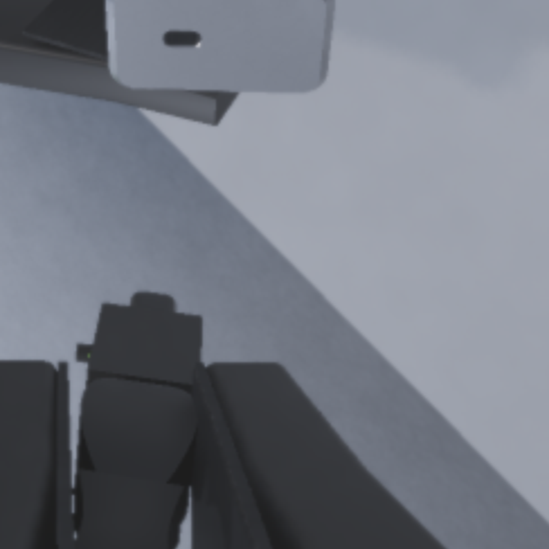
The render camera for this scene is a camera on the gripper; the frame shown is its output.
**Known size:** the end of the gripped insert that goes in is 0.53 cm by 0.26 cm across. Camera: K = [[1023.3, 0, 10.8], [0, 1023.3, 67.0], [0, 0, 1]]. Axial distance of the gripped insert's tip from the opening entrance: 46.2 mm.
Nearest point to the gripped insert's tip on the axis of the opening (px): (164, 285)
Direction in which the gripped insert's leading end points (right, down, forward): [0.19, -0.25, 0.95]
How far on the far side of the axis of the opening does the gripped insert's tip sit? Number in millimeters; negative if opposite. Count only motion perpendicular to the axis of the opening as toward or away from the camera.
3.2
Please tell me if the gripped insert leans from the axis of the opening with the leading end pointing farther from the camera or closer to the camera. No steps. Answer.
Farther
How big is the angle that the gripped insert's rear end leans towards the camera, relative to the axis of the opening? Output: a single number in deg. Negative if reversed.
24.7
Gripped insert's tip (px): (153, 302)
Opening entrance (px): (182, 39)
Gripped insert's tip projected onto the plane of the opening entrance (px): (173, 55)
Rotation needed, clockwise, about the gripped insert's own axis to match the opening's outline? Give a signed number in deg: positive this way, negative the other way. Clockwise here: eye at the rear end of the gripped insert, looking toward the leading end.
-4.4
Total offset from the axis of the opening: 3.4 mm
